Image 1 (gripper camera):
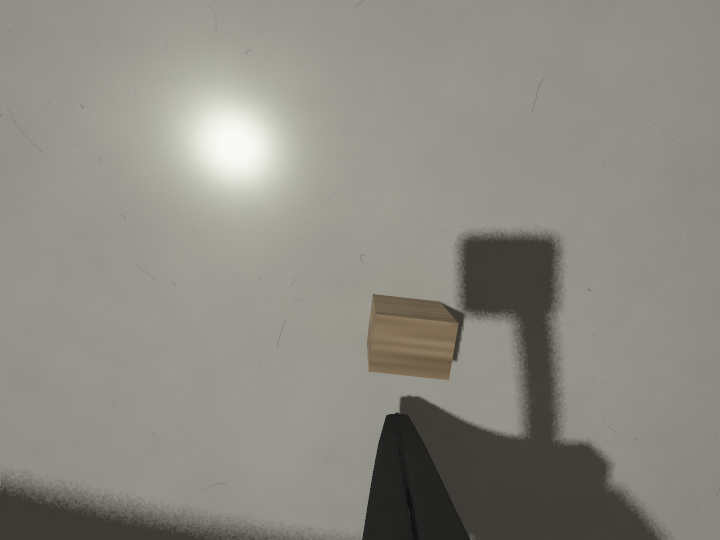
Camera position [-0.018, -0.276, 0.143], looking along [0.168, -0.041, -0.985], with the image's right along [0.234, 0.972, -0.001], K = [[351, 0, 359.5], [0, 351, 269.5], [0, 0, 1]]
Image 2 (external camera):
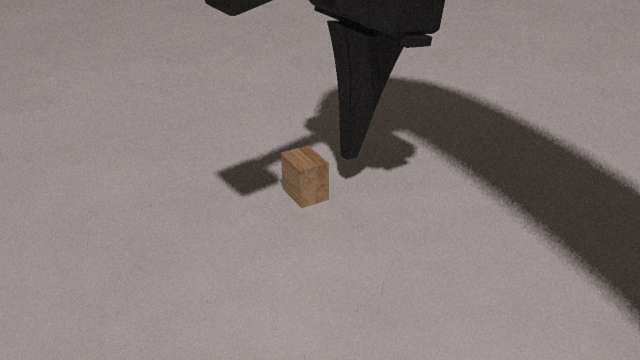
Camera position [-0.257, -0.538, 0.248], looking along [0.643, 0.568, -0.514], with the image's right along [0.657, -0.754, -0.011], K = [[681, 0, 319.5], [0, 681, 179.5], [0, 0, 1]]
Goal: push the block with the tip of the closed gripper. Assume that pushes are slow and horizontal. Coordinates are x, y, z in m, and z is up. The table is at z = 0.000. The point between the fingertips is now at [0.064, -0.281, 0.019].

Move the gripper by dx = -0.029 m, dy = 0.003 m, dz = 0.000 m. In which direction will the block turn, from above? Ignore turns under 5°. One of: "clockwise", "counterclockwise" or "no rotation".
clockwise

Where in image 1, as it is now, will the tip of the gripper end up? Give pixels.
[386, 351]

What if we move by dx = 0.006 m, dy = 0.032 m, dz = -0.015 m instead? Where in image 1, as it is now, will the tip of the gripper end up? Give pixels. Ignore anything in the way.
[469, 396]

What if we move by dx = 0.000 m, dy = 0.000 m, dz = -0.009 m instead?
[394, 408]

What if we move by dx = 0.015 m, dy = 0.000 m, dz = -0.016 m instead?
[400, 429]

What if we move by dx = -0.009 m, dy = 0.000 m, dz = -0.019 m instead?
[387, 376]

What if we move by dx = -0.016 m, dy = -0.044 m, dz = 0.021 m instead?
[259, 444]
